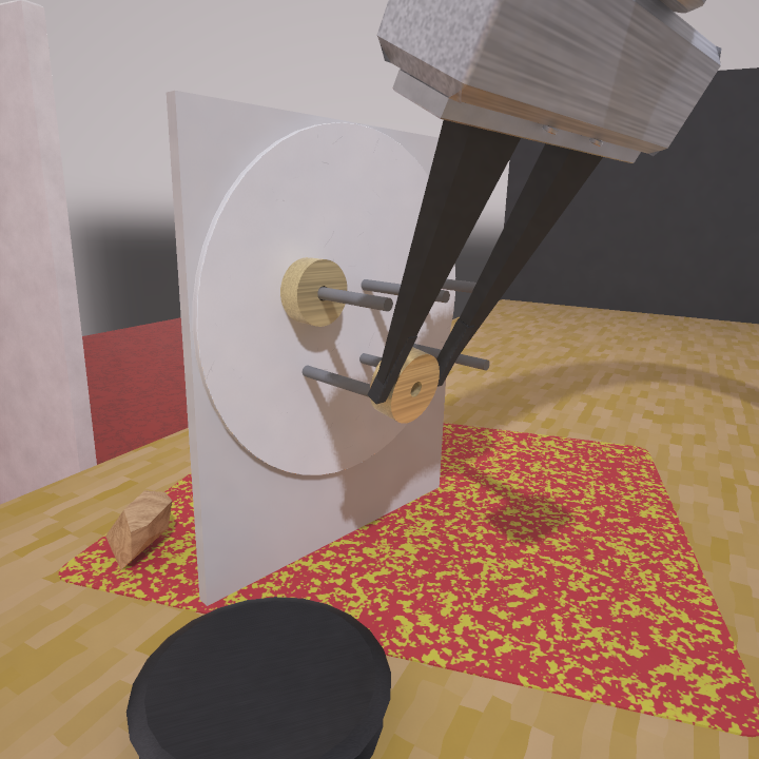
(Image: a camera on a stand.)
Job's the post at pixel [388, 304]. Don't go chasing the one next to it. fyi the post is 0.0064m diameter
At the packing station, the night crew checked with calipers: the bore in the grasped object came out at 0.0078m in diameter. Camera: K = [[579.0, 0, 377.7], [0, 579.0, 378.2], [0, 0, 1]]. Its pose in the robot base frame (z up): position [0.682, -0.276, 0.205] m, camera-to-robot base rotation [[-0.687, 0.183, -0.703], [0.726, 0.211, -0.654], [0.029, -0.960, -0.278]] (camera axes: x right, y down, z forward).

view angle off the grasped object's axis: 56.0 deg
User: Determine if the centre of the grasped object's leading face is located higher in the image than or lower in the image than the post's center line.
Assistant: lower
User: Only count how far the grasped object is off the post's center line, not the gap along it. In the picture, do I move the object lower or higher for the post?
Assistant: Move it higher in the picture.
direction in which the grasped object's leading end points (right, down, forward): [-0.73, -0.36, 0.58]
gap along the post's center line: 4.7 mm
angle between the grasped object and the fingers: 72.8 deg
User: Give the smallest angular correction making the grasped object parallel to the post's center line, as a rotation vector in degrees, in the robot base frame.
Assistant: [10, 0, -1]
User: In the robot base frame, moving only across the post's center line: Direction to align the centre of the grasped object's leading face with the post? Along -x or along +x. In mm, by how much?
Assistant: +x, 0.7 mm
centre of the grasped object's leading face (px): (394, 378)
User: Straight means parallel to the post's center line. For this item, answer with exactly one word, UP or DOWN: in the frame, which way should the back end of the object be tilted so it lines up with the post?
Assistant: UP
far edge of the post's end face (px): (392, 306)
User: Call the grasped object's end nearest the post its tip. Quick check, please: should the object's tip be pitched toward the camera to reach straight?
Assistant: No
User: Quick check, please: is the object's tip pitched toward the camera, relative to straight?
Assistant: Yes
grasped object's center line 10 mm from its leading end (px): (410, 386)
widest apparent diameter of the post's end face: 14 px
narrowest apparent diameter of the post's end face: 9 px
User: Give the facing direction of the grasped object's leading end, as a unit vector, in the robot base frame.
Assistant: [0.03, -0.99, 0.17]
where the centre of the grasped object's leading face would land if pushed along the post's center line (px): (387, 376)
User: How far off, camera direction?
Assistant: 10.6 mm too far from the camera.
